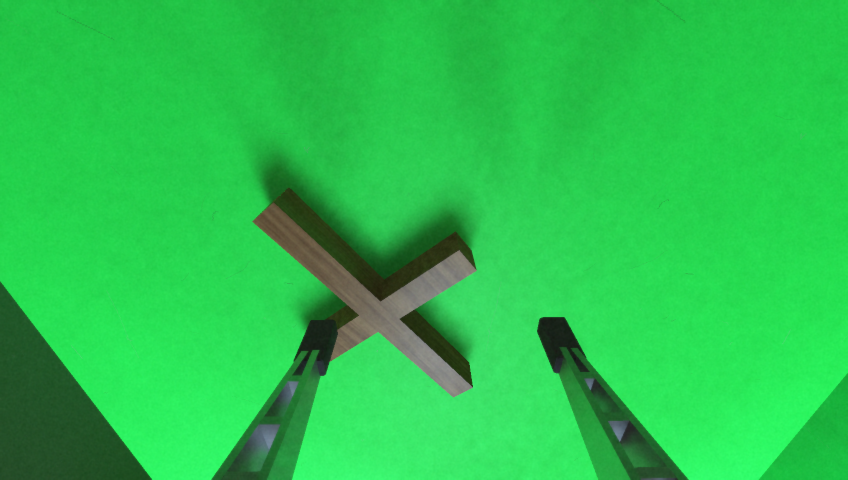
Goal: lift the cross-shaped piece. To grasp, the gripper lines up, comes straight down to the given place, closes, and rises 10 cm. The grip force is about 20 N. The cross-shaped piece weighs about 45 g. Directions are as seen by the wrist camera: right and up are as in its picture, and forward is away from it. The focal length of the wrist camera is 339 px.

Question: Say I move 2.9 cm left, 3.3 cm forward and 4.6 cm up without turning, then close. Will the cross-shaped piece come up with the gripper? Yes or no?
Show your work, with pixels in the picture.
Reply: Open fingertips: (295, 215) and (455, 213)
Their height above the table: 0.5 cm
Way in: a finger hits the cross-shaped piece at (280, 234).
Answer: No
